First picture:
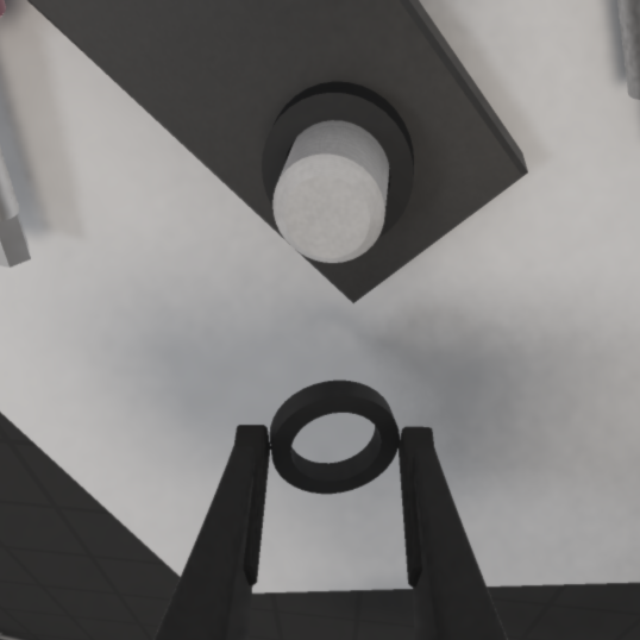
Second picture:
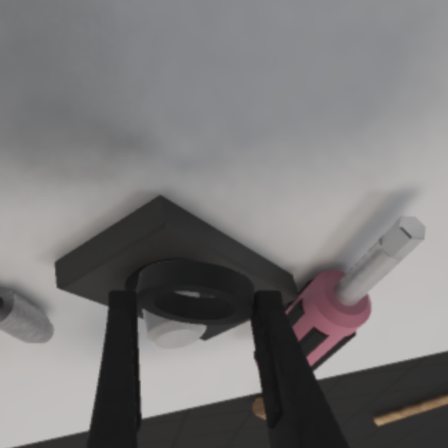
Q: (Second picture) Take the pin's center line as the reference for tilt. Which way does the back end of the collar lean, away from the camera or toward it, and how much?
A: Away from the camera, 6 degrees.
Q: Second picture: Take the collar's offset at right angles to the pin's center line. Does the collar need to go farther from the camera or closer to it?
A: Farther from the camera, by 40 mm.
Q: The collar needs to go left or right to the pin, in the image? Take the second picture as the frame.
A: Left
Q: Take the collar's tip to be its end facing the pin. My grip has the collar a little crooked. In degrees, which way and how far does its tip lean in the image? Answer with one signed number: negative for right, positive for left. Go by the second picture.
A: -17°
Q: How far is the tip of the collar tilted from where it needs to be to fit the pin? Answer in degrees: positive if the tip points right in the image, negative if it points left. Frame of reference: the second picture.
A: +17°
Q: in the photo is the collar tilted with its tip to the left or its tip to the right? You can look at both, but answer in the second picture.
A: right
